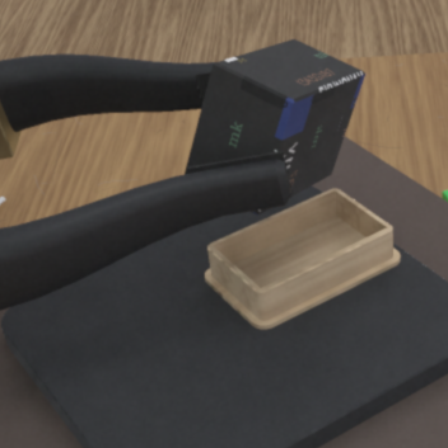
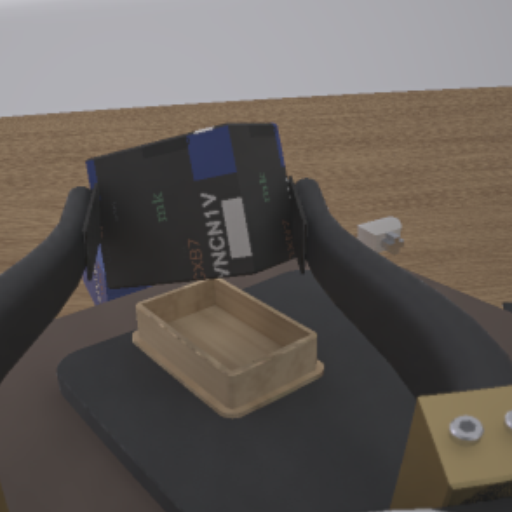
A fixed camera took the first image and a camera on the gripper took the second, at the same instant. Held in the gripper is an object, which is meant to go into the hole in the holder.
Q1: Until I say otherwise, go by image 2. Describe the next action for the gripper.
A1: Swing the object's tail end 7° right and 21° toward the camera, pivoting on its lower end. Twist it 25° clockwise, as seen from its tail end. Shift the object 3.9 mm right and 9.7 mm away from the camera. Then slide it straight in.
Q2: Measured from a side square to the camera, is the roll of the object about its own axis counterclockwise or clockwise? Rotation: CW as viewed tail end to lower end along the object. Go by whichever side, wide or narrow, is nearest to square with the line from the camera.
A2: Clockwise
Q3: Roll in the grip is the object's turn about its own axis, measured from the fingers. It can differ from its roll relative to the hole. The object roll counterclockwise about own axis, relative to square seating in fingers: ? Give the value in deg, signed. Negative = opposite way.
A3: -34
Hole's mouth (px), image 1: [300, 236]
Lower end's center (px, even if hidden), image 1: [260, 176]
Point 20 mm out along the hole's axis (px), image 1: [294, 177]
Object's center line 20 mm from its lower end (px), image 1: [279, 112]
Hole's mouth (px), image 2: [221, 319]
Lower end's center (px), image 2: [203, 274]
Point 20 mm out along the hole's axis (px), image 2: [218, 251]
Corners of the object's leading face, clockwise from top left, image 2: [111, 289], [164, 273], [298, 257], [253, 274]
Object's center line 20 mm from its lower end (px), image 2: [189, 194]
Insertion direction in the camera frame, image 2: [0.10, 0.96, 0.27]
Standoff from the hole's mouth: 18.6 mm
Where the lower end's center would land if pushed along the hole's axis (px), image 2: [207, 338]
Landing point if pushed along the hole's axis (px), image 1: [266, 230]
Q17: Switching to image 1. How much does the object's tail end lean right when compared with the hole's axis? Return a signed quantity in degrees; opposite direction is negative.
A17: 21
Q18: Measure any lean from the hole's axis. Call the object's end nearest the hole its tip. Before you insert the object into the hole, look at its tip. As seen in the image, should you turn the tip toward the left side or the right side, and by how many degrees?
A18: The right side, 21 degrees
